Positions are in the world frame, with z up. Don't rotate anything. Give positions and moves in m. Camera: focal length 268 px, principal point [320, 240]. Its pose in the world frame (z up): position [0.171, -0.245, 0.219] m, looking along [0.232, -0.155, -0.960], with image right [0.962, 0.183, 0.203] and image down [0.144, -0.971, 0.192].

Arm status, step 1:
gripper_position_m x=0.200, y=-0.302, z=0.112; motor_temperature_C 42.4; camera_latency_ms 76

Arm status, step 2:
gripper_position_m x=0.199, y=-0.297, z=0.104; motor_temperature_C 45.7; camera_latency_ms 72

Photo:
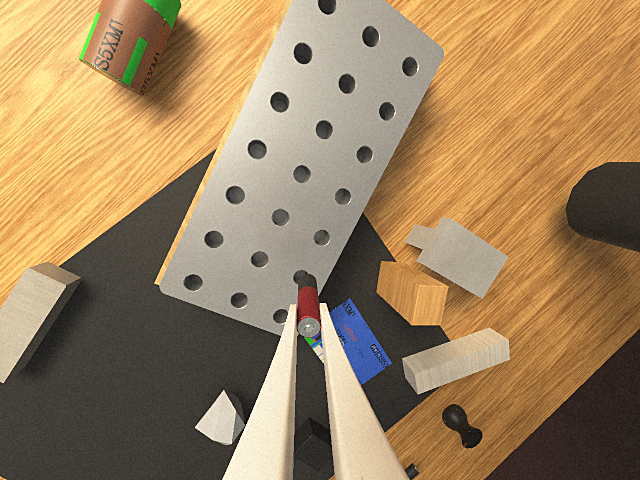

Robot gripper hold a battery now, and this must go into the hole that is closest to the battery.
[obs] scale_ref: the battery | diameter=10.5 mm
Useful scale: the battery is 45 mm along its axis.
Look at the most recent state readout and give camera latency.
72 ms

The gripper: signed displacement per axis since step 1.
x=-0.001, y=0.005, z=-0.008

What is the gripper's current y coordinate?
-0.297 m

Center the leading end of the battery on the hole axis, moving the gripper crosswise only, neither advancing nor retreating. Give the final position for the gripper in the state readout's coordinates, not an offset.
x=0.201, y=-0.305, z=0.104
